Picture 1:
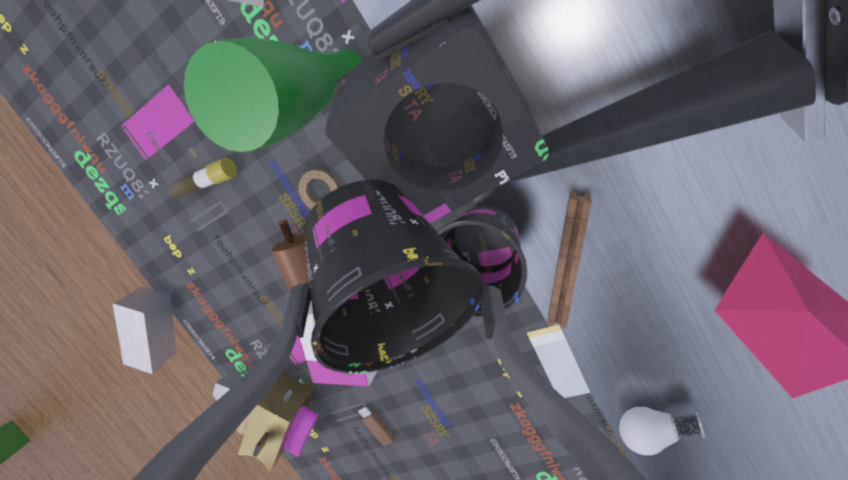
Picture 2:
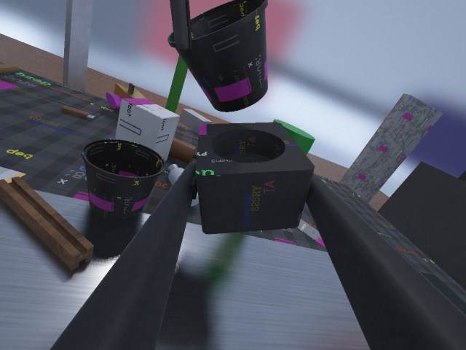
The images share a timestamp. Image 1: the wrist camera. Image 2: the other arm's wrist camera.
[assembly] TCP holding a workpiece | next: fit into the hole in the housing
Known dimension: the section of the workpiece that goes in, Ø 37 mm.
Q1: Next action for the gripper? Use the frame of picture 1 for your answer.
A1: Tilt the workpiece's tail end 21° left and 10° toward the camera, pivoting on its leading end. Shift the workpiece 28.7 mm right and 21.6 mm toward the camera. Then push it straight in.
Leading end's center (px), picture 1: (358, 222)
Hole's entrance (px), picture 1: (443, 141)
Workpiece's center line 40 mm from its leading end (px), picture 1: (400, 317)
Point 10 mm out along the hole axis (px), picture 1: (445, 156)
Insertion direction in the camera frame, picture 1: [-0.03, -0.65, 0.76]
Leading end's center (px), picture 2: (239, 94)
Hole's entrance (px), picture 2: (247, 143)
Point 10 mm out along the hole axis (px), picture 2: (248, 126)
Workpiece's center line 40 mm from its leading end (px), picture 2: (216, 22)
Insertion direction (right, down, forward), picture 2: [-0.01, 0.82, 0.57]
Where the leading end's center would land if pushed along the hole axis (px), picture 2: (238, 120)
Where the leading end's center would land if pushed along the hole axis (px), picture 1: (361, 192)
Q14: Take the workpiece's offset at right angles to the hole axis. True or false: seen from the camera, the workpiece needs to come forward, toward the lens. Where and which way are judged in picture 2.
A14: True
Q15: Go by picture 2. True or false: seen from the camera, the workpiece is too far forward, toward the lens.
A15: False
